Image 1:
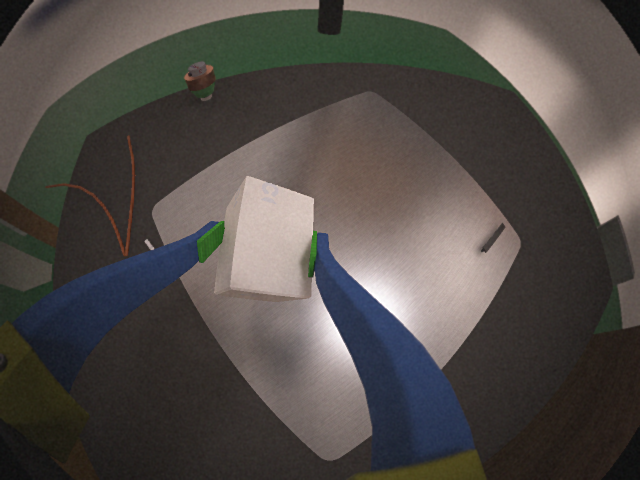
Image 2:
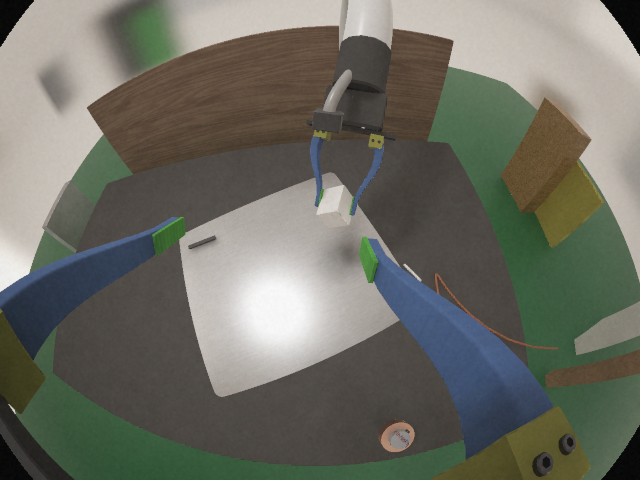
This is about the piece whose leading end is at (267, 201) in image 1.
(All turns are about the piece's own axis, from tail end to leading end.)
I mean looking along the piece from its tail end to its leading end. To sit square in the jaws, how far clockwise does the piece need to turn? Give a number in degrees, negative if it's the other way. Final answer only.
-30.9

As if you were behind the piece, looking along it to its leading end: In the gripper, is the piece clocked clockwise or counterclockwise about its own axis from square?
Clockwise

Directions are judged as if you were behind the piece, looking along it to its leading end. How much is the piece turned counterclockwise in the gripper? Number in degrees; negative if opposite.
-30.9

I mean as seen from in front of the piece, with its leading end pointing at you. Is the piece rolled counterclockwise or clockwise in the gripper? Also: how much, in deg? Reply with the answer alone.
Counterclockwise, 30.9°
